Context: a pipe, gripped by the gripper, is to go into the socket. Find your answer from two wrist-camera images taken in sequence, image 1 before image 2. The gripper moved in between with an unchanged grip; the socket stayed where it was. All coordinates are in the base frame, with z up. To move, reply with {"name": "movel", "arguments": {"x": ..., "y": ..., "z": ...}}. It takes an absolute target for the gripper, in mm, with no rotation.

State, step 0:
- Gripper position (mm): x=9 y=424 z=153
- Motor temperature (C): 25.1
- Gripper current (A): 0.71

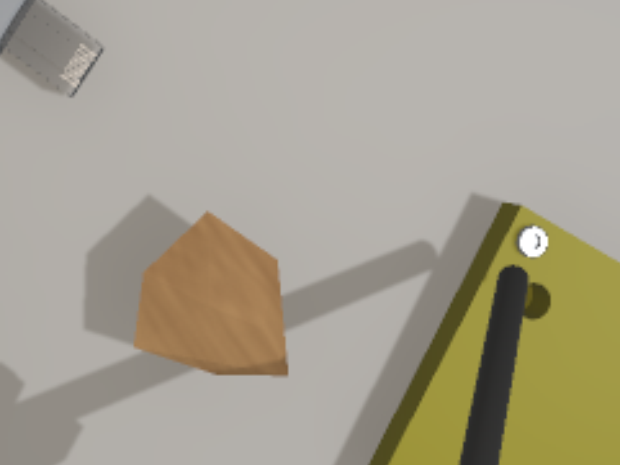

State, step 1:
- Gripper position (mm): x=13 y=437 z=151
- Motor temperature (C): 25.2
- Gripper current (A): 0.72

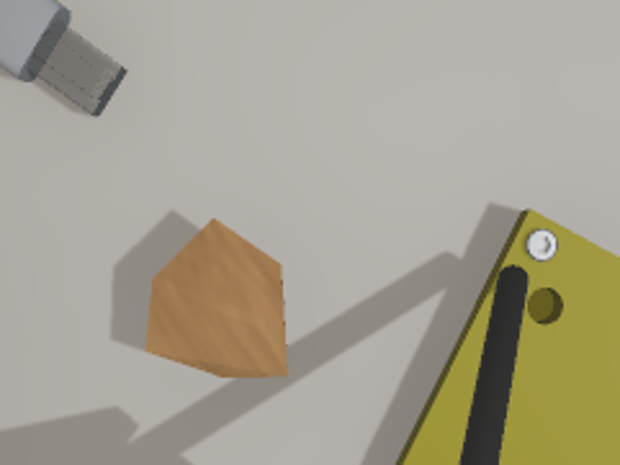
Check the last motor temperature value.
25.2 C
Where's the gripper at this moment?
x=13 y=437 z=151
